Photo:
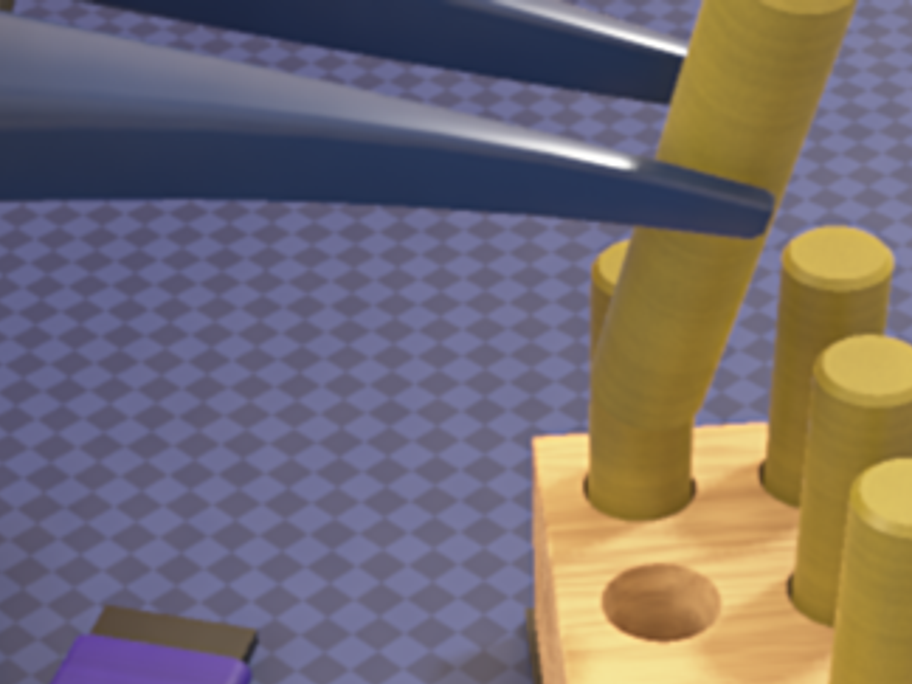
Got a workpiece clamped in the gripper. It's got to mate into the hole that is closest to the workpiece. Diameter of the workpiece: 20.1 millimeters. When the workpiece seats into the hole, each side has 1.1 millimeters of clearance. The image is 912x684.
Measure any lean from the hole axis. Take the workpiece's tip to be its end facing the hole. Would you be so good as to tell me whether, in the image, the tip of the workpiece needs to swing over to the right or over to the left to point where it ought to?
It needs to swing 11° over to the right.

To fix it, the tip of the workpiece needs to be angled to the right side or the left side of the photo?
It needs to be angled to the right side.

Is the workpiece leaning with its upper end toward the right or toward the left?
Its upper end is leaning toward the right.

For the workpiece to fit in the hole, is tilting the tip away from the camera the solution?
No

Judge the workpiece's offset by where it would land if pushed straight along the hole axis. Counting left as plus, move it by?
-4.1 mm
